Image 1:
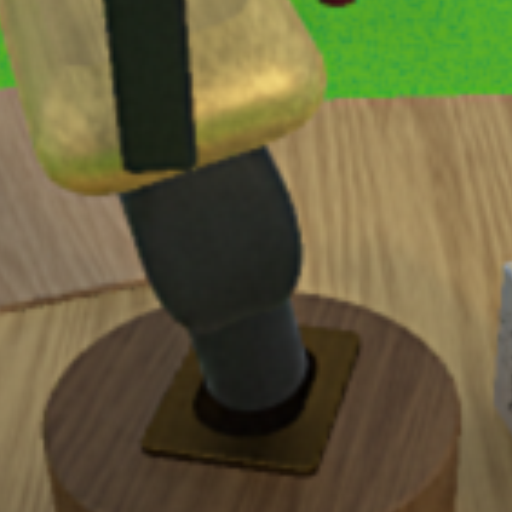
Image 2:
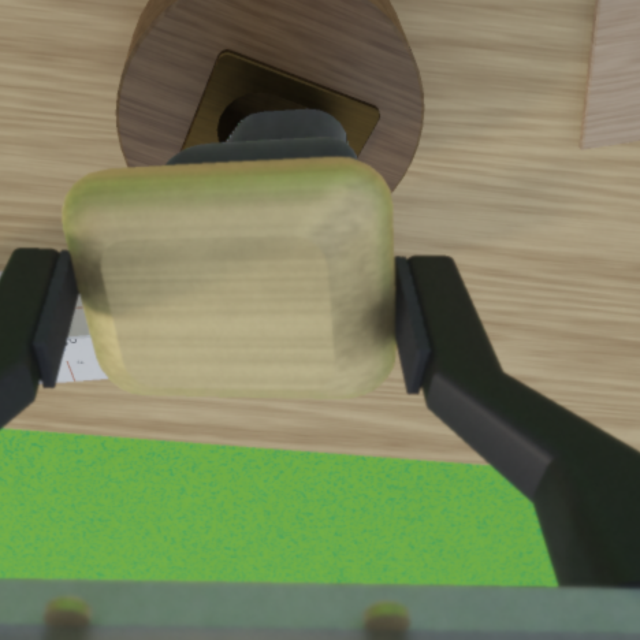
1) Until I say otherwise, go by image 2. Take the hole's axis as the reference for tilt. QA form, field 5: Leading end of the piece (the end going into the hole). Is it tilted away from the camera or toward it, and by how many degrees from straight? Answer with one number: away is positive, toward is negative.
12°
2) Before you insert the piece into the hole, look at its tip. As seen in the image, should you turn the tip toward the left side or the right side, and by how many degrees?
The left side, 10 degrees
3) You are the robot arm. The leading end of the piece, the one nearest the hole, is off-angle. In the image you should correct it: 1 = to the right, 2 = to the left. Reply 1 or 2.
2
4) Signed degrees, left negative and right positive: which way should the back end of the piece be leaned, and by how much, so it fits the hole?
+10°
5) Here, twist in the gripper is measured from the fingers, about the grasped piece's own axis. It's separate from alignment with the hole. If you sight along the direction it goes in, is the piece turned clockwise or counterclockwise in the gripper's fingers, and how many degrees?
Counterclockwise, 8 degrees
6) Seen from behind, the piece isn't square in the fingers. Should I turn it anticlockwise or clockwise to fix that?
clockwise
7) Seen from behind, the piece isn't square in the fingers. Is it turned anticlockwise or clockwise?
anticlockwise
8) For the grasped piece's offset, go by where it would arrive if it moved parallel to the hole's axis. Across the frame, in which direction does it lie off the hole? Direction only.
right
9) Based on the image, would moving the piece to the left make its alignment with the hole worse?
No
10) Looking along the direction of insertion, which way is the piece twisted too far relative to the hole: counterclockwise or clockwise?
counterclockwise
